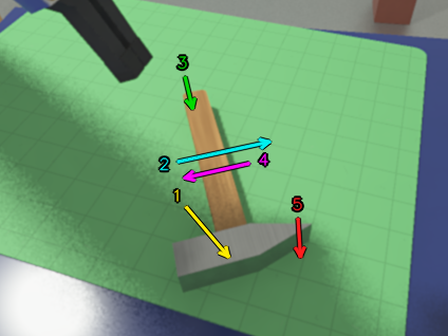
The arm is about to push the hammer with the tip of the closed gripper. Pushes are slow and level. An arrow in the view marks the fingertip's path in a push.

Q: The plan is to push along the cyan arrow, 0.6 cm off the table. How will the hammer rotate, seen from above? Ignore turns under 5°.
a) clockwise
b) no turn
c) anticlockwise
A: a

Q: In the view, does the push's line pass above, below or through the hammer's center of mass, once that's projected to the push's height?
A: Above it

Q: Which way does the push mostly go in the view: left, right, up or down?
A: right

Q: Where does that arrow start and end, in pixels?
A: From (178, 161) to (269, 141)
